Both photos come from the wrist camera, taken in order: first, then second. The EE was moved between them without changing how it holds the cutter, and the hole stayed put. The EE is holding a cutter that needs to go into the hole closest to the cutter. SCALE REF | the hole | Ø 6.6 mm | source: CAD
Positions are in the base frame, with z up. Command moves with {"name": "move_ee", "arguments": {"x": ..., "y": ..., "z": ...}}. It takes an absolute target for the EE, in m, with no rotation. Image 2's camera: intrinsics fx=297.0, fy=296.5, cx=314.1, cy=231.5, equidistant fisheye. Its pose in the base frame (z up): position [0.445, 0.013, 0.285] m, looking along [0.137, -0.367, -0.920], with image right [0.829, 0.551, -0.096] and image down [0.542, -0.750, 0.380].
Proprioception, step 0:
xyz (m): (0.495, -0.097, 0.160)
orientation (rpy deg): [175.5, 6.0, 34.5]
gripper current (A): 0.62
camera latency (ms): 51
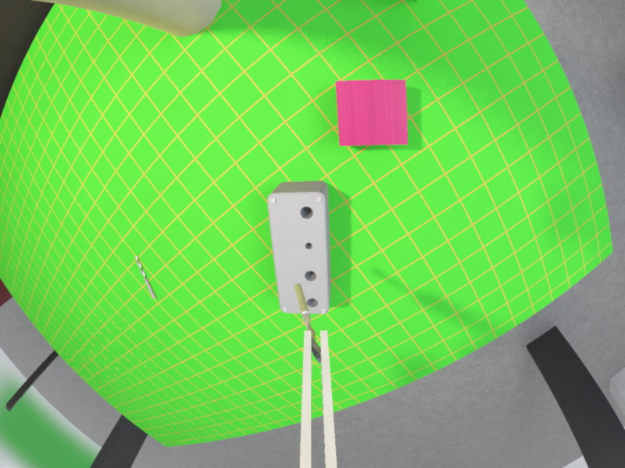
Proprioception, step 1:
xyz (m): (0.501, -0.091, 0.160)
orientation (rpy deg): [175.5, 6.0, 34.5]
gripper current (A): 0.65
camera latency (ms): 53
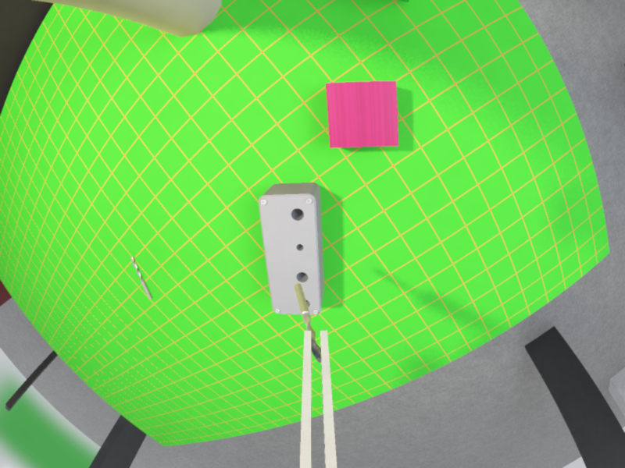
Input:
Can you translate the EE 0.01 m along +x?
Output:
{"name": "move_ee", "arguments": {"x": 0.511, "y": -0.091, "z": 0.160}}
